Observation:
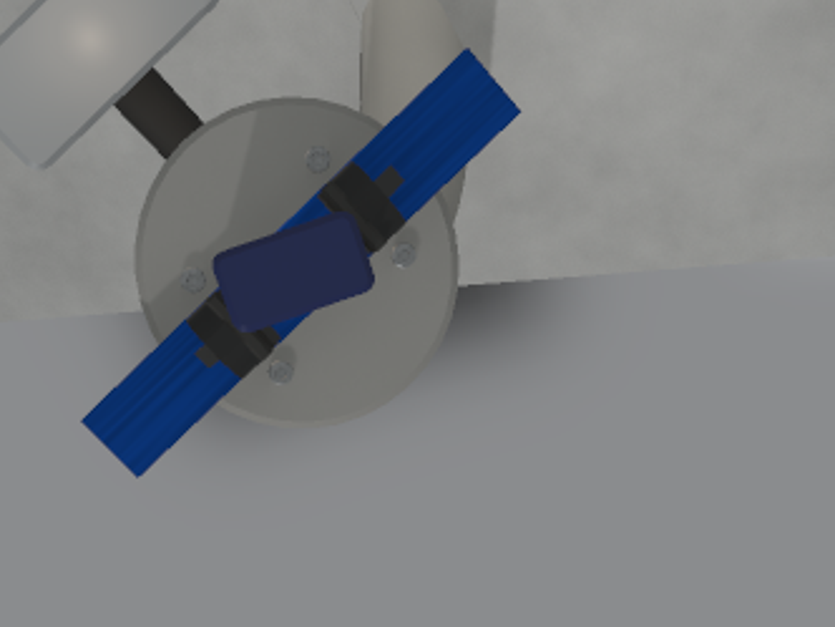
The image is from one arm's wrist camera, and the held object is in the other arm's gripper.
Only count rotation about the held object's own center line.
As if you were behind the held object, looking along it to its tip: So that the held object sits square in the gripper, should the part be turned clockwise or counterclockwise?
Clockwise
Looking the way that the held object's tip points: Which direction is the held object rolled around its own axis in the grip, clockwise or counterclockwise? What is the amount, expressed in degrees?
Counterclockwise, 24.0°
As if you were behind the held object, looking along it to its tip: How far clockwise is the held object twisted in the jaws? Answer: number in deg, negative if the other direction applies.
-24.0
